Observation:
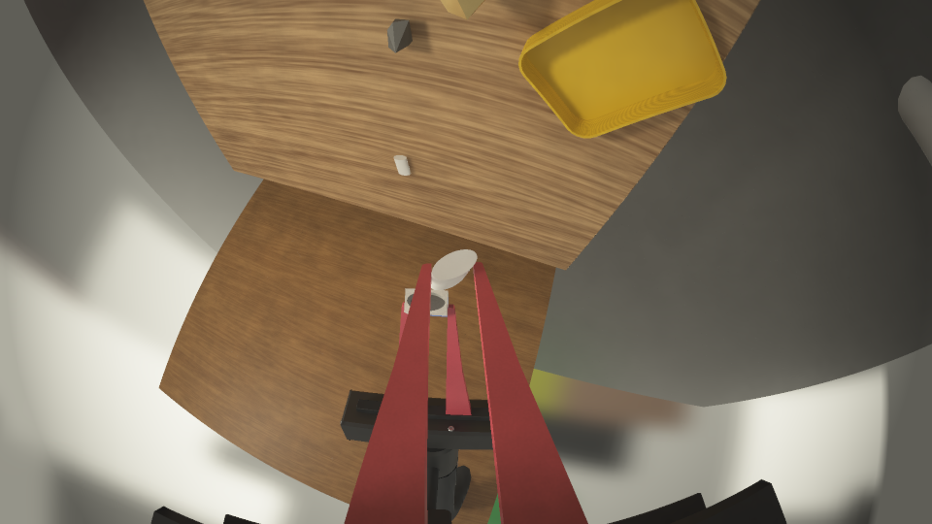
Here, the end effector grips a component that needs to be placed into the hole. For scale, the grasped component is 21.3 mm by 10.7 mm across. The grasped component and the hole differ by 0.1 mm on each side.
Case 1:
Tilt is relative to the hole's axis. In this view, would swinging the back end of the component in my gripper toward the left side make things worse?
No

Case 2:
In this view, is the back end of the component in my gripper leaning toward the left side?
No

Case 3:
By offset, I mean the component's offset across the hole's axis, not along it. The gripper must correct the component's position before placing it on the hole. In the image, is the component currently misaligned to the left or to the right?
To the right

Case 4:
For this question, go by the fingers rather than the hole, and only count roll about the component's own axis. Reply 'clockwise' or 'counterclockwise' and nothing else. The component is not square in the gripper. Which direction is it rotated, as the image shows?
counterclockwise

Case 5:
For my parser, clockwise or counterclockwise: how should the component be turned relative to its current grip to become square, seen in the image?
clockwise

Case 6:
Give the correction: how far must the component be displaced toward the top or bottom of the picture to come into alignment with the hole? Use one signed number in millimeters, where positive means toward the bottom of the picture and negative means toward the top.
+11.3 mm

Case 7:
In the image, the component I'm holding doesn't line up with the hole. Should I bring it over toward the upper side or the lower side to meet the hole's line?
lower

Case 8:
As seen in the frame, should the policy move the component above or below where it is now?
Below

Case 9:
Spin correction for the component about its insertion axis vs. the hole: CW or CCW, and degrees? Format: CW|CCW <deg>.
CW 30

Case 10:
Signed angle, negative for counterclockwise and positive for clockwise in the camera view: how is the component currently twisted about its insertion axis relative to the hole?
-30°

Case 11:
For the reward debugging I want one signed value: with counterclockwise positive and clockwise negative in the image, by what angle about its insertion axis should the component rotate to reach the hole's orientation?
-30°
